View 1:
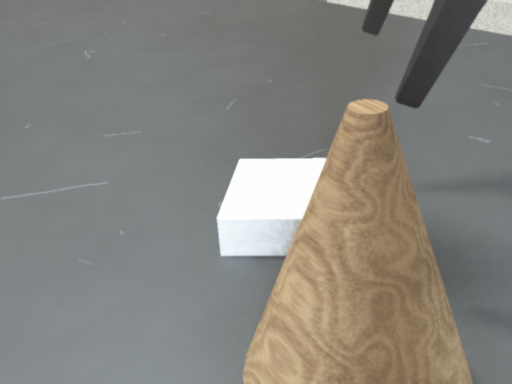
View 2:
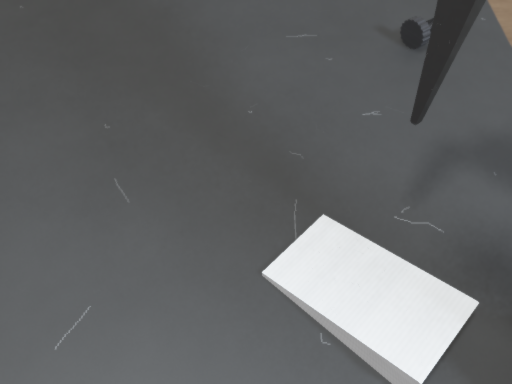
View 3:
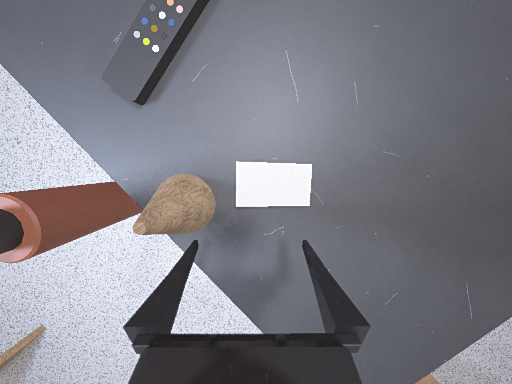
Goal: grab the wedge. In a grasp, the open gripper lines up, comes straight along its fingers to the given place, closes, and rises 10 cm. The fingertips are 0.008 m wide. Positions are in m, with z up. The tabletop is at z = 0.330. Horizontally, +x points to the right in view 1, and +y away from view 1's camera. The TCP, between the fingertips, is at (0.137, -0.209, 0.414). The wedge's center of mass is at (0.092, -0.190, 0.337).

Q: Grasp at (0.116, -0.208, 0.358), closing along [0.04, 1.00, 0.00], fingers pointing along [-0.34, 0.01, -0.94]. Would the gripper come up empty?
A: Yes.
